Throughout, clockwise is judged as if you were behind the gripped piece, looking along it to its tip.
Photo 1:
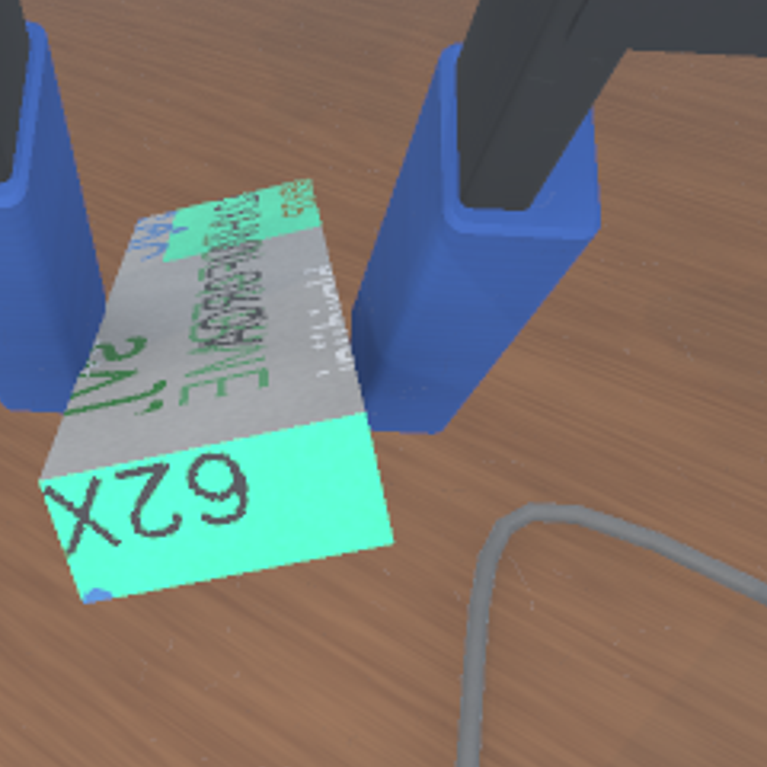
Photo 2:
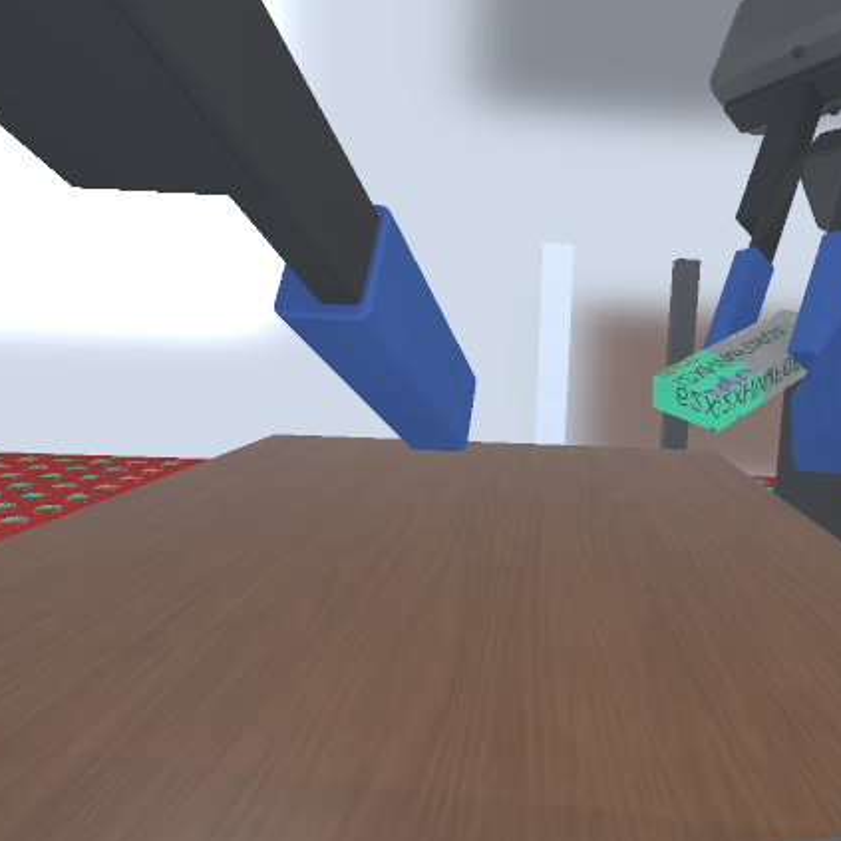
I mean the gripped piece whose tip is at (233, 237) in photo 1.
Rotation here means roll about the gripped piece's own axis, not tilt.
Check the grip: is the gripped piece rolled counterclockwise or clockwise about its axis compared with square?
counterclockwise
